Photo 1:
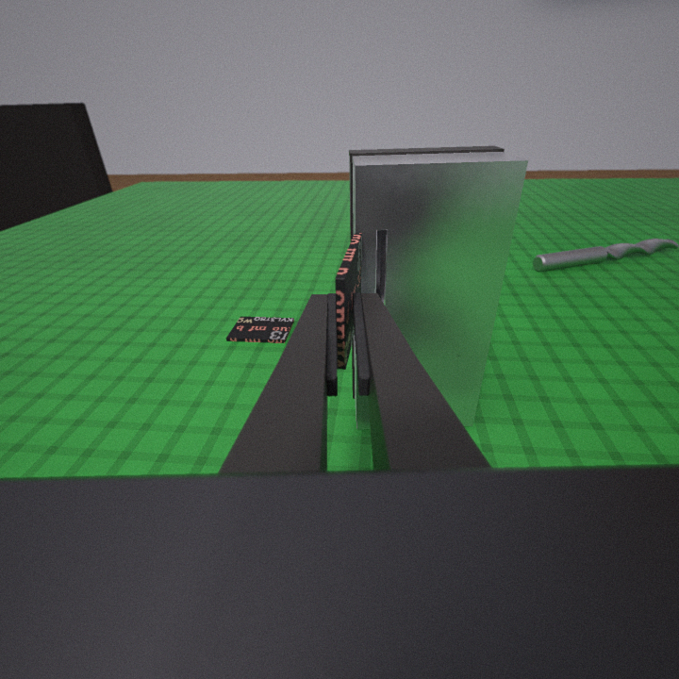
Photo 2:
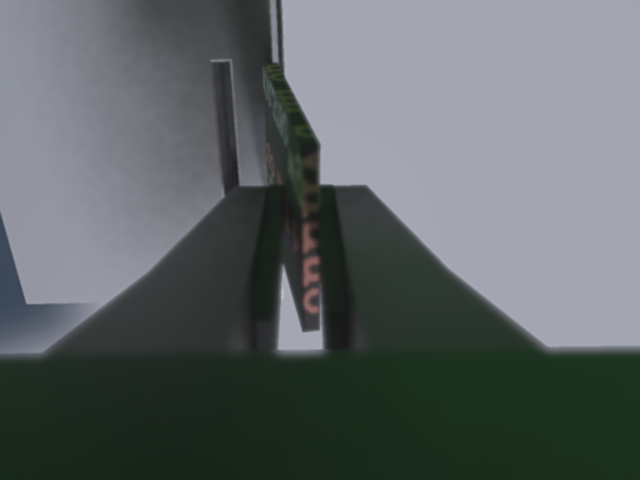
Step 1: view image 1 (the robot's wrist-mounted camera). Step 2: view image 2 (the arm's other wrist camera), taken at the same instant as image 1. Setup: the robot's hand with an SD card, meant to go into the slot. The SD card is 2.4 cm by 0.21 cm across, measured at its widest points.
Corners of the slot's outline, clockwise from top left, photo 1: [377, 230], [386, 230], [383, 308], [375, 308]
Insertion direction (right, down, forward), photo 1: [-0.01, -0.53, 0.85]
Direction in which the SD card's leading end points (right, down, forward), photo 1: [0.16, -0.53, 0.83]
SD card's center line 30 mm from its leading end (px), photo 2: [307, 237]

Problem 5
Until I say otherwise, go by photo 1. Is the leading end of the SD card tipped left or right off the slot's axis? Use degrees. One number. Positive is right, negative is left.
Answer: 10

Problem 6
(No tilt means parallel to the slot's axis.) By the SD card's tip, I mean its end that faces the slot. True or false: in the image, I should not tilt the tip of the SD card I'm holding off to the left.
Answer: False
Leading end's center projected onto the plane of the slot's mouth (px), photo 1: [357, 272]
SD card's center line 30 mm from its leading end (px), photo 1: [342, 323]
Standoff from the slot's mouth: 0.3 mm
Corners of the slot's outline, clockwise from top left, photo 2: [211, 62], [229, 61], [241, 213], [225, 213]
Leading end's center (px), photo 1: [357, 273]
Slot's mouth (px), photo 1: [380, 271]
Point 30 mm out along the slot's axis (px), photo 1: [393, 321]
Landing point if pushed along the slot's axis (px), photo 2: [272, 140]
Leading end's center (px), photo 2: [272, 141]
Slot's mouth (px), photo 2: [227, 142]
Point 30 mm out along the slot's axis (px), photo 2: [202, 241]
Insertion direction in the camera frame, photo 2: [-0.02, -0.50, 0.86]
